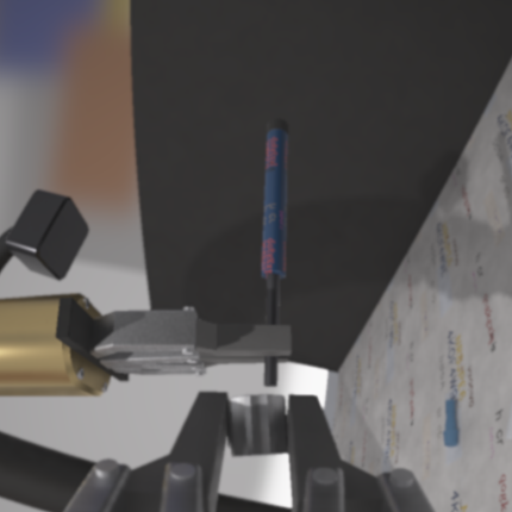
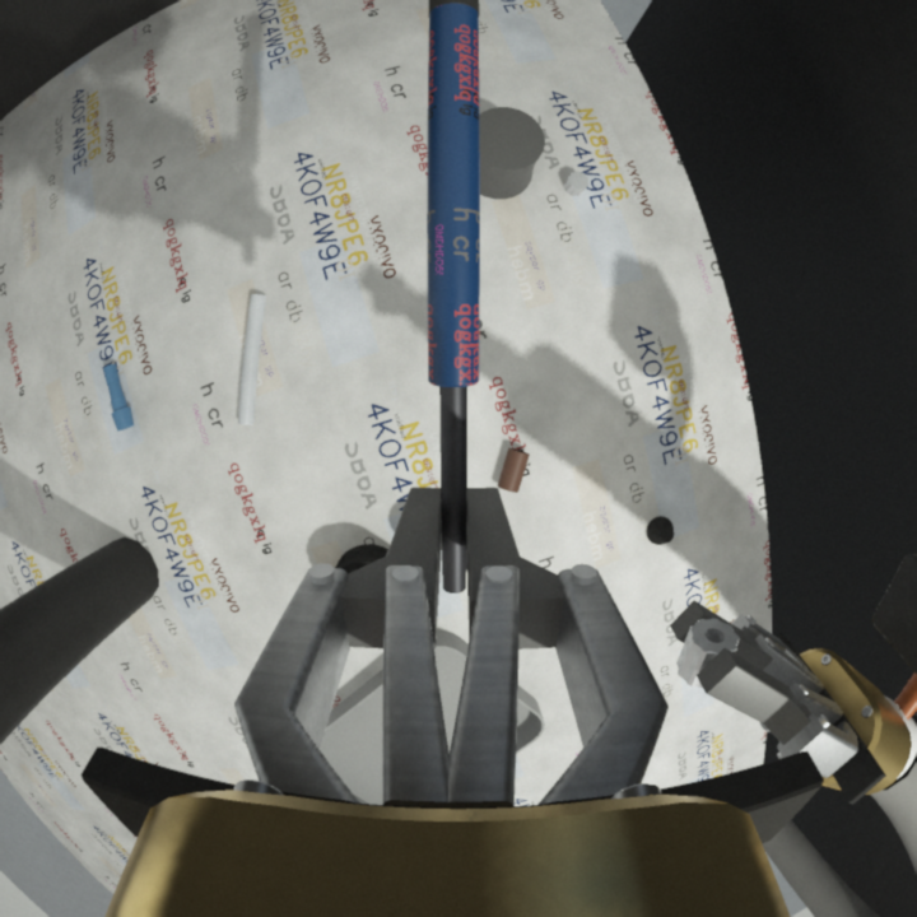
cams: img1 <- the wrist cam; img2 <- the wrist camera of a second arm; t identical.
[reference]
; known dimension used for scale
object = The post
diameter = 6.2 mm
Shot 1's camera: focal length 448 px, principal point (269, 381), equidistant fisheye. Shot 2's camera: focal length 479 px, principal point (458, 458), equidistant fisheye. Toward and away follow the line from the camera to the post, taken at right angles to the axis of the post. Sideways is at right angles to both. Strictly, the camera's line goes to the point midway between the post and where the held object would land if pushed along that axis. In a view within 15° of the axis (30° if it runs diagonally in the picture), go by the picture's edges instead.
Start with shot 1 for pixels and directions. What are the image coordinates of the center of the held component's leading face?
(255, 398)
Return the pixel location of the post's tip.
(270, 385)
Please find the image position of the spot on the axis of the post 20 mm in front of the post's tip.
(269, 430)
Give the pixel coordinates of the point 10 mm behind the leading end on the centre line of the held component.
(258, 435)
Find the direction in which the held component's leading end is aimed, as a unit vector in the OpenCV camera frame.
[-0.06, -0.98, 0.18]
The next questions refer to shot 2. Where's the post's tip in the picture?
(454, 587)
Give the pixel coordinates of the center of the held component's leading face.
(715, 635)
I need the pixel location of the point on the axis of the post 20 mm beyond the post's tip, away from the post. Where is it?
(454, 644)
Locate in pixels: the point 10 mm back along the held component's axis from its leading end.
(705, 658)
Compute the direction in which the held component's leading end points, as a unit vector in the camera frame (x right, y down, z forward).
[0.00, -0.91, -0.41]
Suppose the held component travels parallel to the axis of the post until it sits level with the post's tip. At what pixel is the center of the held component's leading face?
(730, 587)
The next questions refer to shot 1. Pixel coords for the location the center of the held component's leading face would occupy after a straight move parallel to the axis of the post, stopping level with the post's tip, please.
(257, 336)
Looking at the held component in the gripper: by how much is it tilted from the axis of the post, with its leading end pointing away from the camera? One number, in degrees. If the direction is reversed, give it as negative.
0
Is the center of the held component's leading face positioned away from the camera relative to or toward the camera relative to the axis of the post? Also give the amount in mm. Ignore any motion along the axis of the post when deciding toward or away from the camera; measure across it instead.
77 mm toward
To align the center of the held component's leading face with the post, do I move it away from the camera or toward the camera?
away
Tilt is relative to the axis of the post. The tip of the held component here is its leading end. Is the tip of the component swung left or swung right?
It's swung left.
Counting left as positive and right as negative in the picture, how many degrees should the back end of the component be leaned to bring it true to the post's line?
5°
